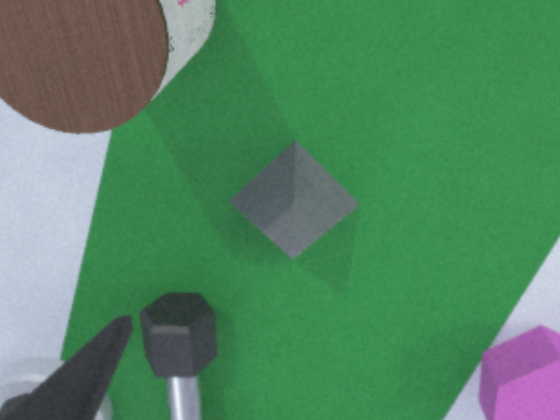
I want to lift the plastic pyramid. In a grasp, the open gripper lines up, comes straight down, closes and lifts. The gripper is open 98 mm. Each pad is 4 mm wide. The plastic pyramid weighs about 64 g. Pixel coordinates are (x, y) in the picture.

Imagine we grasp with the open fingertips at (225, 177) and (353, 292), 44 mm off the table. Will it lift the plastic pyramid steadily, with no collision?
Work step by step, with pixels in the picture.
Way in: clear.
The fingers overlap it by 18 mm from their tips.
Width at the pads: 18 mm
Once gripped, the pads press on it about 25° from head-on.
Weight: about 64 g
Center of mass: (293, 214), 0 mm horizontally from the middle of where it's gripped
The pads can hold that.
Answer: Yes
